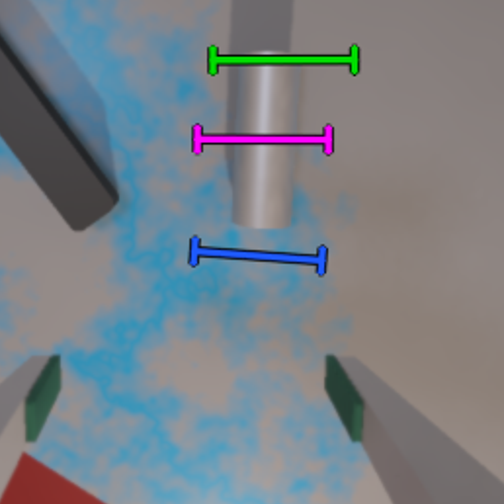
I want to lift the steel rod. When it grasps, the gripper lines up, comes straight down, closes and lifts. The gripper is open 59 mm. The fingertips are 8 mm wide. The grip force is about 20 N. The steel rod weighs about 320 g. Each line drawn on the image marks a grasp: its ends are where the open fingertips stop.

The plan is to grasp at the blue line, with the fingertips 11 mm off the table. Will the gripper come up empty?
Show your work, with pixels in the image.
Open fingertips: [194, 251] and [321, 260]
Way in: clear.
Between the pads: nothing. They close 11 mm to the side of it.
Answer: Yes
